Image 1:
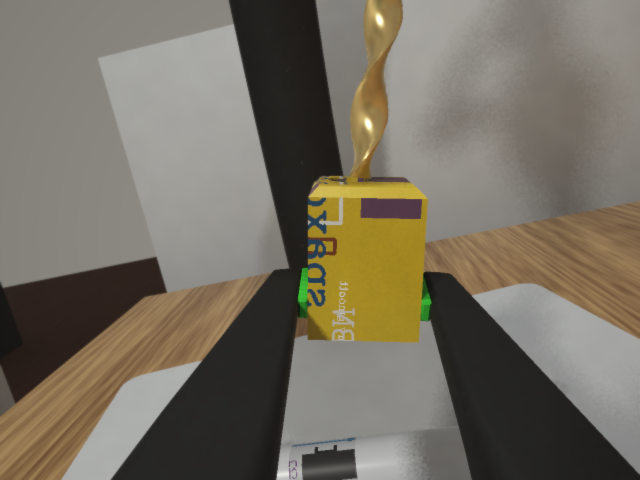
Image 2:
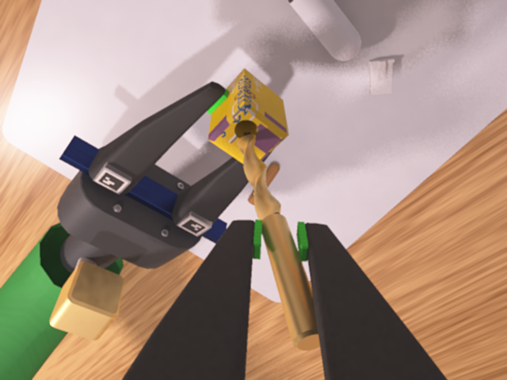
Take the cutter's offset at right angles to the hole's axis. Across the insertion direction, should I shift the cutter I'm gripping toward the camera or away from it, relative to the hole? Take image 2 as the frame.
I should shift it toward the camera.
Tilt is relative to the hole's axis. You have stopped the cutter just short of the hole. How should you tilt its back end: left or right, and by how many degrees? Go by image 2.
Left, 10°
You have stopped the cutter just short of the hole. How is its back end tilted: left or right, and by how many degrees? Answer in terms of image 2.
Right, 10°
